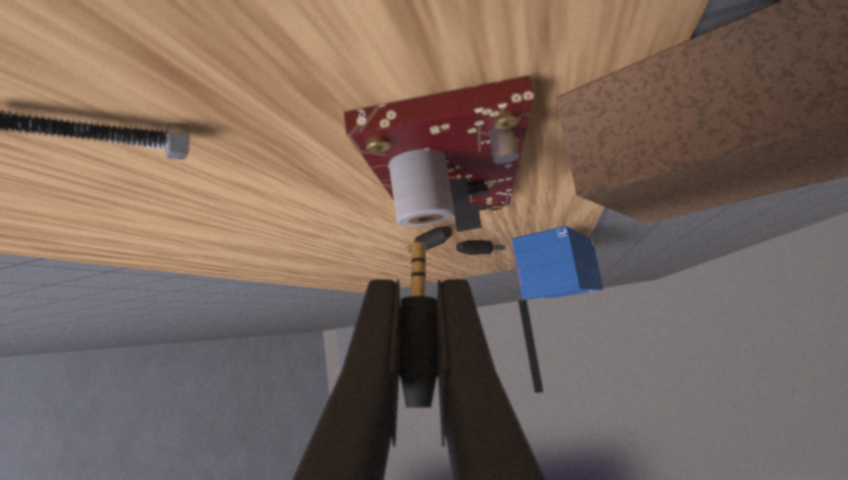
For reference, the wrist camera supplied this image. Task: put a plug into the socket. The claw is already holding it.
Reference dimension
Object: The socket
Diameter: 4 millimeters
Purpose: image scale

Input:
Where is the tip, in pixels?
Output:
[418, 243]

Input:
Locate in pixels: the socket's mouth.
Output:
[425, 219]

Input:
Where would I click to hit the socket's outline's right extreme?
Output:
[433, 217]

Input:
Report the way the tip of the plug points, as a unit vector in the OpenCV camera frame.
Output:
[0.00, -0.94, 0.35]

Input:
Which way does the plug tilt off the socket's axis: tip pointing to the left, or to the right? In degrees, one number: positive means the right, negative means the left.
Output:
8

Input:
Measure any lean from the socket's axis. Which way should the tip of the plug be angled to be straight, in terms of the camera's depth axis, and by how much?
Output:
Toward the camera, 10°

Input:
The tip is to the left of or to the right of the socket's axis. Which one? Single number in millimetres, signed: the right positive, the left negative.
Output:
-3

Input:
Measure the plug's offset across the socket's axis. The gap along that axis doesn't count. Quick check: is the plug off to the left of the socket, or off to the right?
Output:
It's off to the left.
